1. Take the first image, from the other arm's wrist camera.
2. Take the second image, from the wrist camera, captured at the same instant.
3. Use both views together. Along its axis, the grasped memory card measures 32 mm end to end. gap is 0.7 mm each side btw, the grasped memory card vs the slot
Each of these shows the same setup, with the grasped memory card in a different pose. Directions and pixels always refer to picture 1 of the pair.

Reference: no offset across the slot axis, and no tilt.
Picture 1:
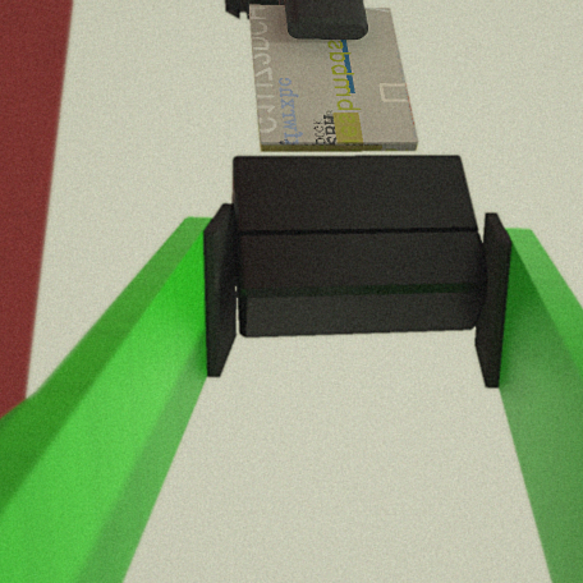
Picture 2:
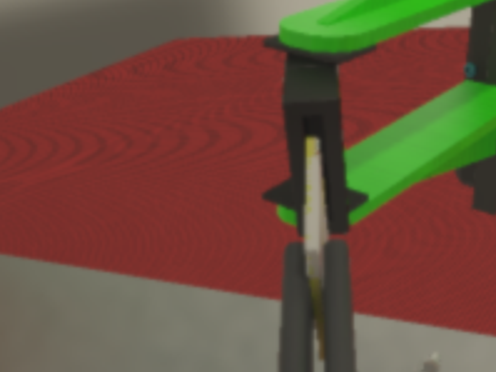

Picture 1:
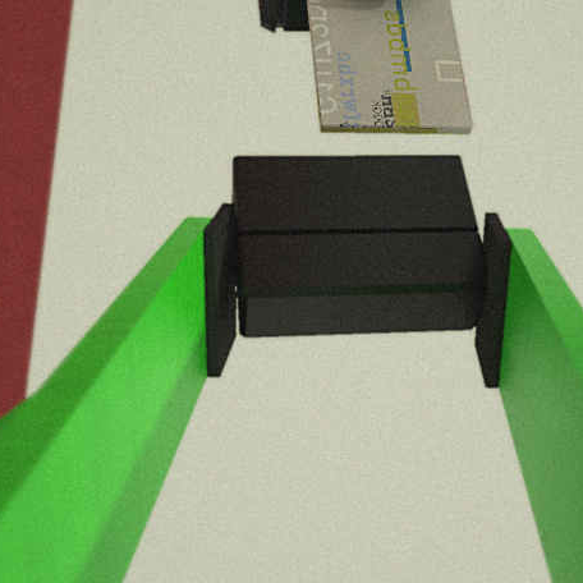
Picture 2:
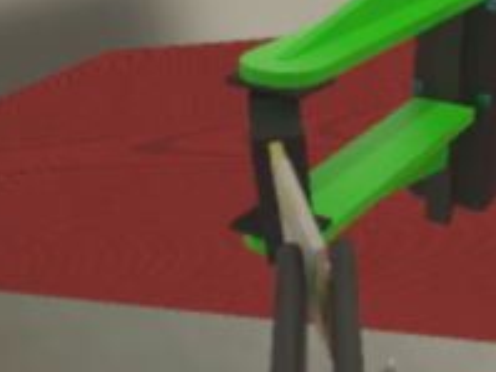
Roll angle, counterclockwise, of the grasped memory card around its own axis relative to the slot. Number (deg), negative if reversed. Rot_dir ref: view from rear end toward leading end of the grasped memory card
1
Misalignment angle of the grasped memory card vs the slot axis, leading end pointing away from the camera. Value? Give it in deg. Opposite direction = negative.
9
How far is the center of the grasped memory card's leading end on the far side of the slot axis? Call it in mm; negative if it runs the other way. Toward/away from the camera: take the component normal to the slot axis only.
2.5

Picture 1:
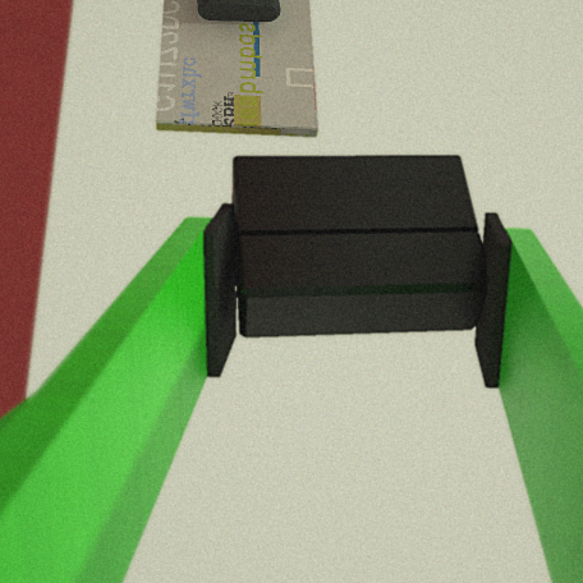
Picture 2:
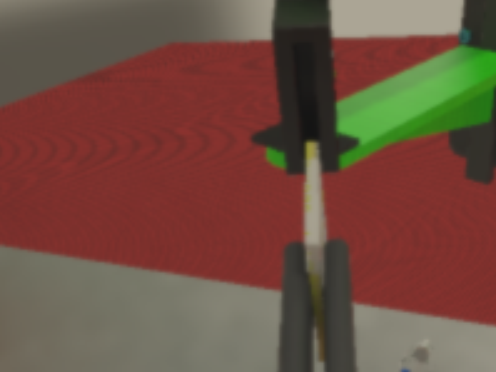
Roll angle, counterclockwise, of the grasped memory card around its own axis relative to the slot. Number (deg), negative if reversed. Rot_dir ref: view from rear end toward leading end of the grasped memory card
1
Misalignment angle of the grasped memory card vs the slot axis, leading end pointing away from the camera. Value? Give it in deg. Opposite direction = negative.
0
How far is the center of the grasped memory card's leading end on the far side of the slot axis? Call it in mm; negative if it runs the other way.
-2.9

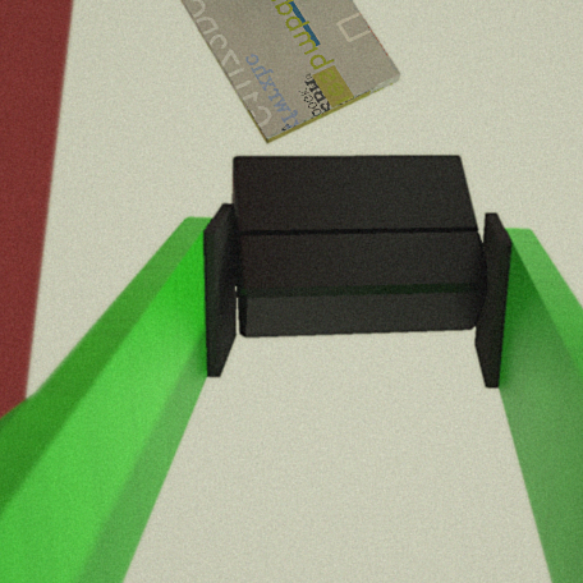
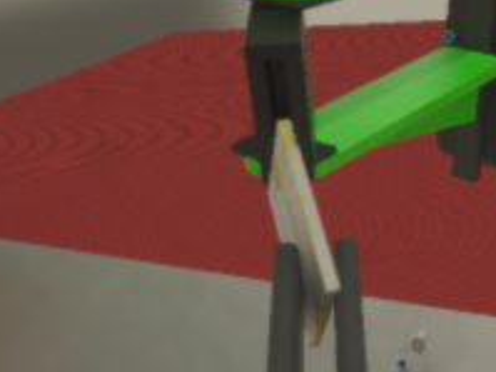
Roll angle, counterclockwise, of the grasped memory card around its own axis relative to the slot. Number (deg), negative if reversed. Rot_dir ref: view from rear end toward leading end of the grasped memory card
-9
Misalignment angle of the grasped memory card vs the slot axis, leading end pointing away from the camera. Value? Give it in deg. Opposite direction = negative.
19
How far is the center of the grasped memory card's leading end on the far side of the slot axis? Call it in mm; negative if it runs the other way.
0.0

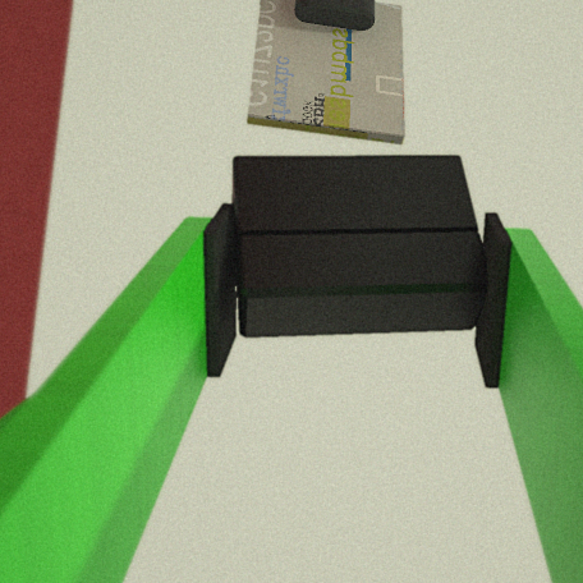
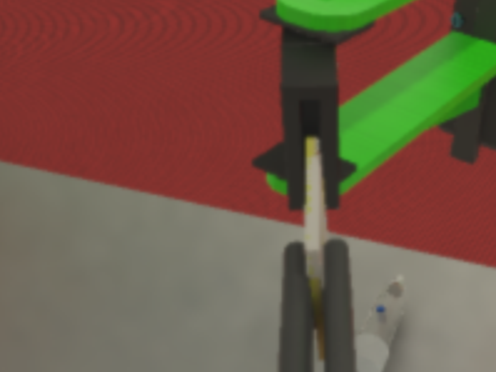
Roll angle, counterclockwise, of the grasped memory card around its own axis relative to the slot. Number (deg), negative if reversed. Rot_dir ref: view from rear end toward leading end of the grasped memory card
3
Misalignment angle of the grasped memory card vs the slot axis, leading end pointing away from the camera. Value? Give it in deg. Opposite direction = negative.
-2
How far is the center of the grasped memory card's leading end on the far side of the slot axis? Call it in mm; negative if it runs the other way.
-1.3
